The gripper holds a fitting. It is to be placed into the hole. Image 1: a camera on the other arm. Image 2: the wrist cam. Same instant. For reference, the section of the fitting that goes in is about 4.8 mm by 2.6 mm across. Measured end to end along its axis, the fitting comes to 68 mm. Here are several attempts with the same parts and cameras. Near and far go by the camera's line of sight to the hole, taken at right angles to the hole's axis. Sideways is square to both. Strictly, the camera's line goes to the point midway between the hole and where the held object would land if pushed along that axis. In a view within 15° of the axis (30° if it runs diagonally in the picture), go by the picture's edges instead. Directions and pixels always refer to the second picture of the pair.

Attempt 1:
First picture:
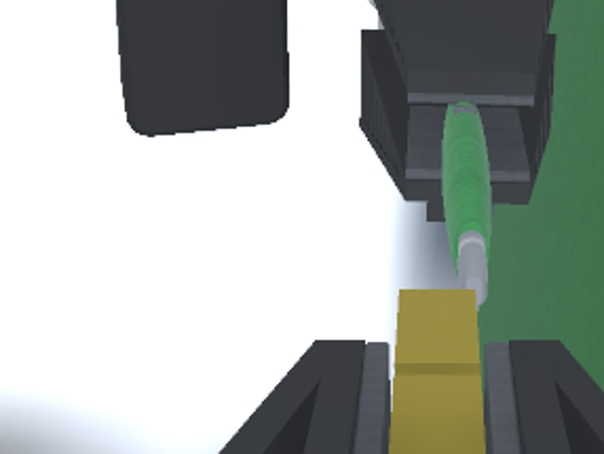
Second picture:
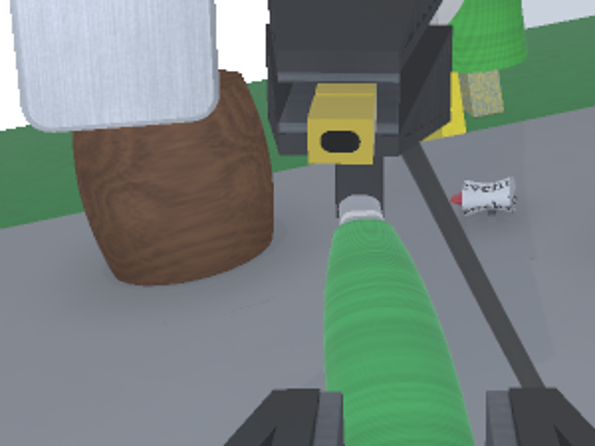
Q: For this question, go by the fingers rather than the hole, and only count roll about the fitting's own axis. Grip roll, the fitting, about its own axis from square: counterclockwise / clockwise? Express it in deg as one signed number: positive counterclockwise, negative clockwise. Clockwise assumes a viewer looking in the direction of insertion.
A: 0
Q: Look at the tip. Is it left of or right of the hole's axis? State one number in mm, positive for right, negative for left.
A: 3.2
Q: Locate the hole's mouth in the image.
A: [340, 141]
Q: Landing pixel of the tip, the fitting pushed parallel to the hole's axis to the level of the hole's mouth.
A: [362, 166]
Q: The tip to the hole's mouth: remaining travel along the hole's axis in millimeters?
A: 11.6 mm

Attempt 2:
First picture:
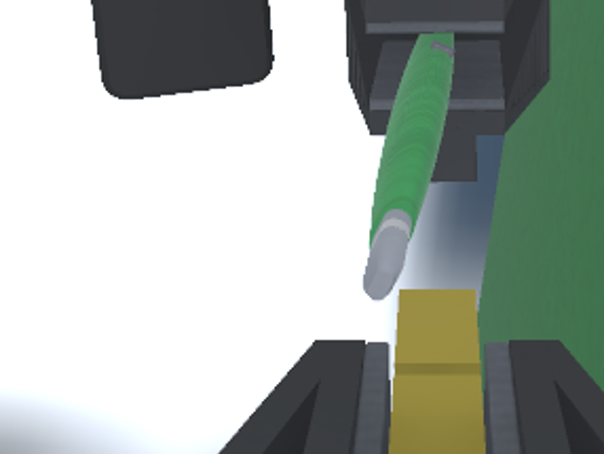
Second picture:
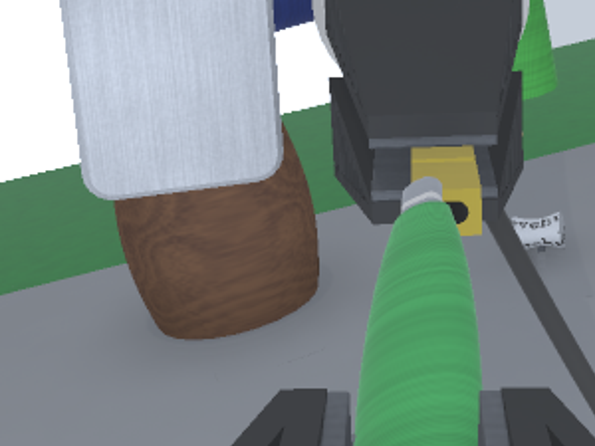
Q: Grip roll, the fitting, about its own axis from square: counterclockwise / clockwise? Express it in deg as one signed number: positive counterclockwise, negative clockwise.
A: 26
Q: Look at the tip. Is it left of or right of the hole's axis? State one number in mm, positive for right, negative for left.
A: -2.7
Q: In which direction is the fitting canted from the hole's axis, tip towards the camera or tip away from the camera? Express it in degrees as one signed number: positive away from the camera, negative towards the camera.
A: -4
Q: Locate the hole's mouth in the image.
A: [447, 212]
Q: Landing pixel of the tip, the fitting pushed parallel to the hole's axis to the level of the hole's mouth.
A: [422, 177]
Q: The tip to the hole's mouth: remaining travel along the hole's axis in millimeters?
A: 2.6 mm

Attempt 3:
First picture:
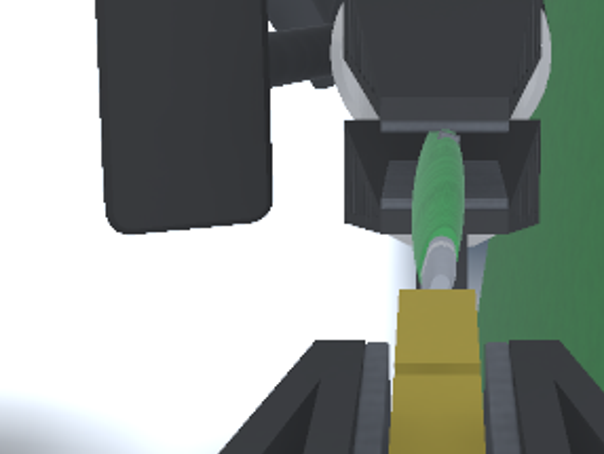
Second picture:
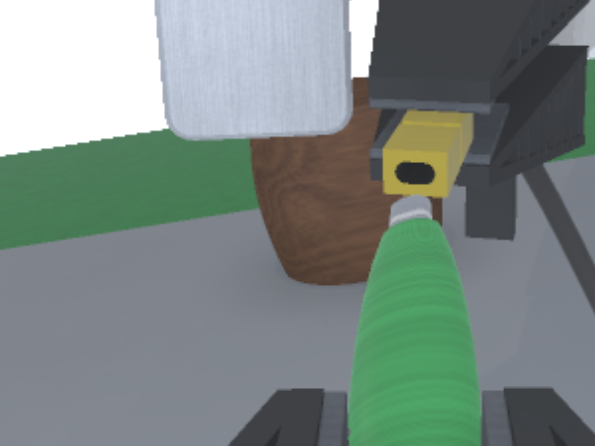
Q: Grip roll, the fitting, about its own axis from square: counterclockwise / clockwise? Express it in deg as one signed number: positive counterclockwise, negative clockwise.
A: 16
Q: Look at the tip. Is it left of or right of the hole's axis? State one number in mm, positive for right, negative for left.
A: 1.2
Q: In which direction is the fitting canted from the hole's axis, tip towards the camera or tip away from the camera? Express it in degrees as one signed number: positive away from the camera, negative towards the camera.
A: 5
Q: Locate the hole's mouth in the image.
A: [415, 173]
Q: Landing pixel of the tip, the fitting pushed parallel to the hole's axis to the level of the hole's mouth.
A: [424, 174]
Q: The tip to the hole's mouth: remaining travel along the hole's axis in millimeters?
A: 9.1 mm

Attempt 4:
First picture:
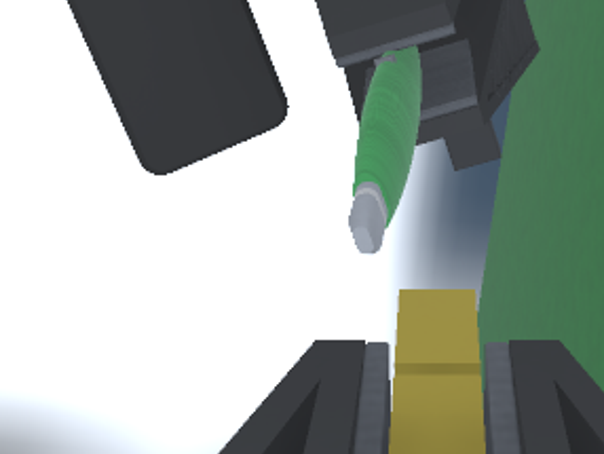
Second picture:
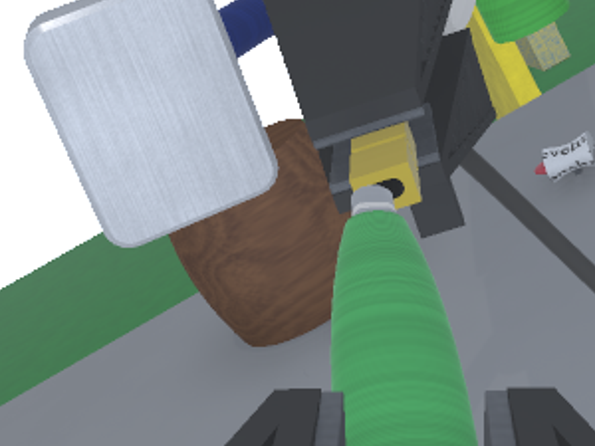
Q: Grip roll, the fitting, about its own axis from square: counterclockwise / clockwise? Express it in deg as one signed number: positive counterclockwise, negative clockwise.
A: 0
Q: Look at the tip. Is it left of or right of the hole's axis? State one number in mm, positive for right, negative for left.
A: -1.8
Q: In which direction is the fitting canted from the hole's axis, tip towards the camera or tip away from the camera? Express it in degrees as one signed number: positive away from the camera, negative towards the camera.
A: -1
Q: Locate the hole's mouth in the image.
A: [385, 190]
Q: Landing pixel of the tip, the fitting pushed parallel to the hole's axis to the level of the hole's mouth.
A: [371, 143]
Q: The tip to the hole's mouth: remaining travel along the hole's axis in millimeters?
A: 16.7 mm
